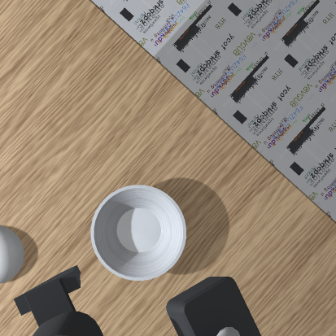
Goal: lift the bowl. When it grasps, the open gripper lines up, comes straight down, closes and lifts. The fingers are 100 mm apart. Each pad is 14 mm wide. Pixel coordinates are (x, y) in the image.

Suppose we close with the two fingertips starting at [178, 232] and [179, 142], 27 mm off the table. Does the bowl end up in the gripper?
No.
